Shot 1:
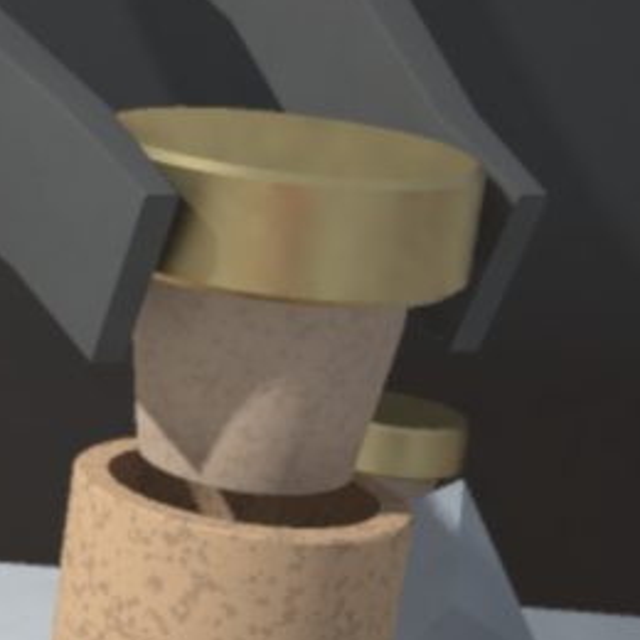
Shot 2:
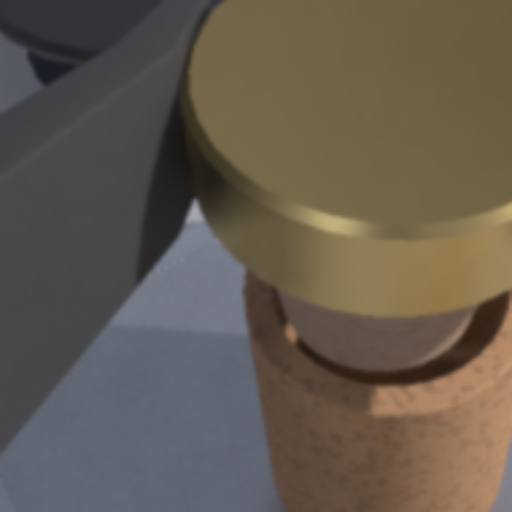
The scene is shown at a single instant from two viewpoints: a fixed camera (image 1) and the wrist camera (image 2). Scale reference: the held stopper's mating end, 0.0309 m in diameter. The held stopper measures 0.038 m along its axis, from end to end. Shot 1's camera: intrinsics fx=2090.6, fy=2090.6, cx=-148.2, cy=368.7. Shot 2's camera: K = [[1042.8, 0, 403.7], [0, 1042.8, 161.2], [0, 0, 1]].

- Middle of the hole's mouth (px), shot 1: (242, 484)
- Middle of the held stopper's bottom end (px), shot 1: (244, 457)
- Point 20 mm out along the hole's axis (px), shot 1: (268, 317)
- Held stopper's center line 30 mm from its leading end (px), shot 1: (279, 207)
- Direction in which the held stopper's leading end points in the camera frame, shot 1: [-0.08, 0.96, 0.28]
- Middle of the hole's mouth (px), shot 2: (391, 279)
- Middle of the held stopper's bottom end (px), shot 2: (378, 286)
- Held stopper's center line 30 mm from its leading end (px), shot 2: (390, 121)
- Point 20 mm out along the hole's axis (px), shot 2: (394, 182)
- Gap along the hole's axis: 2 mm
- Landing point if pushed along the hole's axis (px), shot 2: (378, 297)
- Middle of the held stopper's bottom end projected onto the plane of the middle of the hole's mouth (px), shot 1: (241, 477)
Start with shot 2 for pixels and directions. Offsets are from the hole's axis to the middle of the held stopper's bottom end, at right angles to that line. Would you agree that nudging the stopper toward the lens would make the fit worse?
Yes
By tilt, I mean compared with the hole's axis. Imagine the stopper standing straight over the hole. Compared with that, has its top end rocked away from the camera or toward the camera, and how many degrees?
Away from the camera, 1.9 degrees.
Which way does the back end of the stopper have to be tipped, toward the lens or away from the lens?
Toward the lens
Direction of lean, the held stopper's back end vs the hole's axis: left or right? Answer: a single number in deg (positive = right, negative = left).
+2.3
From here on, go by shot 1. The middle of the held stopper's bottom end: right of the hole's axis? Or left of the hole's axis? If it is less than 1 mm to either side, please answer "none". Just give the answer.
none
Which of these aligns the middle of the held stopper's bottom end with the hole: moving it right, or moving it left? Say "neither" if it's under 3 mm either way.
neither
